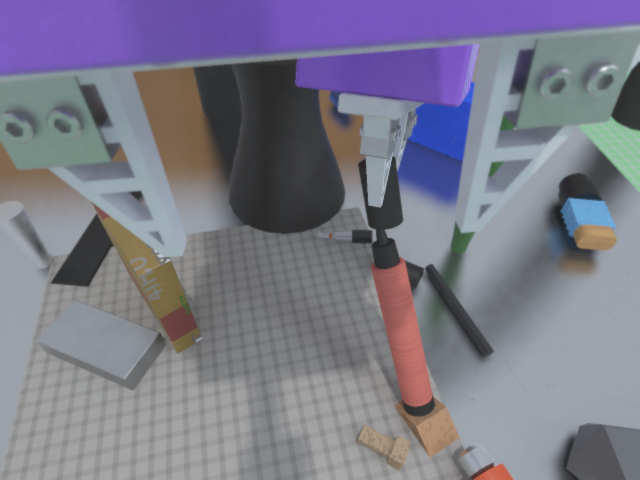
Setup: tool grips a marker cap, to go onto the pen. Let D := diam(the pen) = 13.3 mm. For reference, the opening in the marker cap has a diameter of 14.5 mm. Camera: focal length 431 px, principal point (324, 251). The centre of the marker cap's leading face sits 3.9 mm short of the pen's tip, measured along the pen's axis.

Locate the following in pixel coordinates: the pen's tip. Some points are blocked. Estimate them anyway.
(379, 228)
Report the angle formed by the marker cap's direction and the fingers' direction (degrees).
17°
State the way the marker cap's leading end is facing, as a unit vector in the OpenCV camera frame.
[0.20, 0.87, 0.46]
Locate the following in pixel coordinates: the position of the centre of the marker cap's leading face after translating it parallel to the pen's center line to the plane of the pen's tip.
(387, 229)
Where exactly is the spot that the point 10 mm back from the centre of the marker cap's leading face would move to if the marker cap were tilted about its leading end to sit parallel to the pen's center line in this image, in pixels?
(381, 202)
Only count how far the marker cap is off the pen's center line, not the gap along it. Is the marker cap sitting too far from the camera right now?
No
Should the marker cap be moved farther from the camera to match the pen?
Yes
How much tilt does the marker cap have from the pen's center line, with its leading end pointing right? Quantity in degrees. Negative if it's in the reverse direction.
-3
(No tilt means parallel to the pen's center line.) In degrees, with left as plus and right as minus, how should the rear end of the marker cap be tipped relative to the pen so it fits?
+3°
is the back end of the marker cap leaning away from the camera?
no
